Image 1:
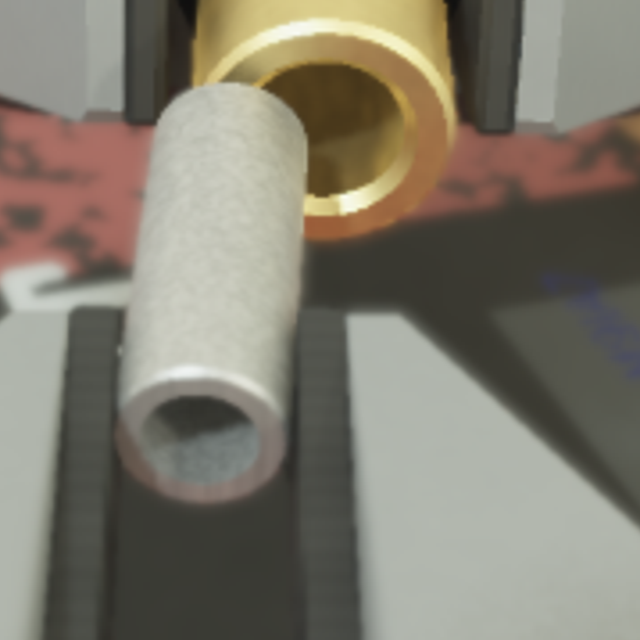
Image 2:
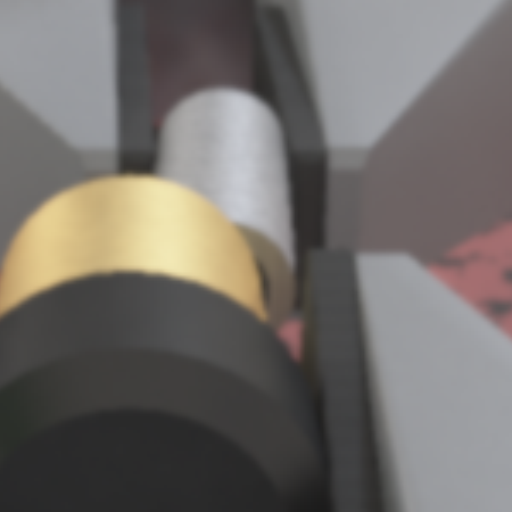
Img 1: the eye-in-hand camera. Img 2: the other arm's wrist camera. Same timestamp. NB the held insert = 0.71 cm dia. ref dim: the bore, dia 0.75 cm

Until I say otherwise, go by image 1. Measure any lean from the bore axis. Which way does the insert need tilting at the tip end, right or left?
Left
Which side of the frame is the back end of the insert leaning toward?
Left
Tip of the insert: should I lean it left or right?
Left.
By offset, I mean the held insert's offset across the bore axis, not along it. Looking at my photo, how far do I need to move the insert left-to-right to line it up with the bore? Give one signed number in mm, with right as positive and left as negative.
+4.3 mm
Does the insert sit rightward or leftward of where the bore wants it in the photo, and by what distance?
Leftward, 4.3 mm
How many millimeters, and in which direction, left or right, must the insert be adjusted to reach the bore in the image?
4.3 mm, right
